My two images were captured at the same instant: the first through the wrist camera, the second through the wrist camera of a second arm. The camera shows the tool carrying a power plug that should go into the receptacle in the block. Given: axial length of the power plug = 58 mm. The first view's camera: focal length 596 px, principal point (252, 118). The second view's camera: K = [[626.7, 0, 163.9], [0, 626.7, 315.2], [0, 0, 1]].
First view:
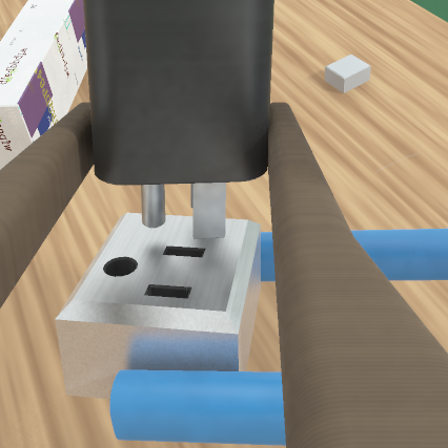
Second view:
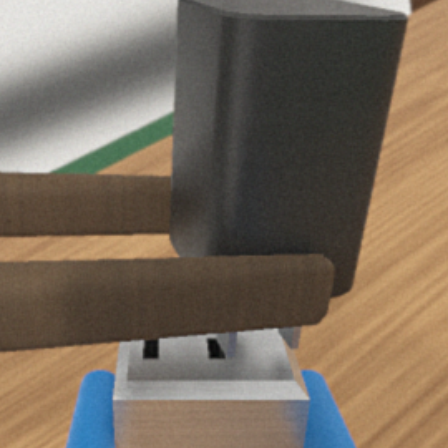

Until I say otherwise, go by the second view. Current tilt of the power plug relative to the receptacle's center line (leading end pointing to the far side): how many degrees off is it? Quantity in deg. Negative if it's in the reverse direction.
2
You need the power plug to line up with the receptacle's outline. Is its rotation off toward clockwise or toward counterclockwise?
It's off toward counterclockwise.
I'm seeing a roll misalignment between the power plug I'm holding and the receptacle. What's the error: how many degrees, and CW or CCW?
14° CCW
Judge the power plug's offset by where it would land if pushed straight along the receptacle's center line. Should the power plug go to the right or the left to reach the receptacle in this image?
The left
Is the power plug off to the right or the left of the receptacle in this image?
The right
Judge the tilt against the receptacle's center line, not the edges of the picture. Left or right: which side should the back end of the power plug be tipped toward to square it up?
Left
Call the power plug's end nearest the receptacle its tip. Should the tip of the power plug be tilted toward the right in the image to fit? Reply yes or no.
yes
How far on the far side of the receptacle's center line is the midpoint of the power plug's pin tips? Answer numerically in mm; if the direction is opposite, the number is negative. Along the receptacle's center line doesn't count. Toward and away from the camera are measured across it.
-2.3
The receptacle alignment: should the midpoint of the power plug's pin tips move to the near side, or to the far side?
far side
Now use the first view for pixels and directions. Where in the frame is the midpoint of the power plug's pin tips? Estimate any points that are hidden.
(182, 222)
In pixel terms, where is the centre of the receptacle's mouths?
(150, 268)
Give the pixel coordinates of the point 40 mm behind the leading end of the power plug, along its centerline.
(180, 31)
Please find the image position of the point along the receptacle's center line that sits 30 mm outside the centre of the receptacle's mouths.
(139, 122)
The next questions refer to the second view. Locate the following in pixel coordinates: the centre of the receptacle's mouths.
(182, 334)
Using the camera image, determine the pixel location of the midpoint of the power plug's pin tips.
(247, 331)
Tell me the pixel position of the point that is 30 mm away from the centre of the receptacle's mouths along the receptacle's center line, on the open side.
(185, 192)
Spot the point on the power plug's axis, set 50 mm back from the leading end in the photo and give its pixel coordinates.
(277, 60)
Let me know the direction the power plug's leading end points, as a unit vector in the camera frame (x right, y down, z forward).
[-0.03, 0.86, 0.52]
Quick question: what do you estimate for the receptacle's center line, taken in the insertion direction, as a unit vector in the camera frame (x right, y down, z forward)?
[0.00, 0.87, 0.49]
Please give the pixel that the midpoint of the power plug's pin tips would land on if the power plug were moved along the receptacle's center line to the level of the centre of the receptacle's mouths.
(246, 343)
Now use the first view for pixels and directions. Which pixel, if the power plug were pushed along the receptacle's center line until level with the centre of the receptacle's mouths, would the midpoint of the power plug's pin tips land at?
(183, 234)
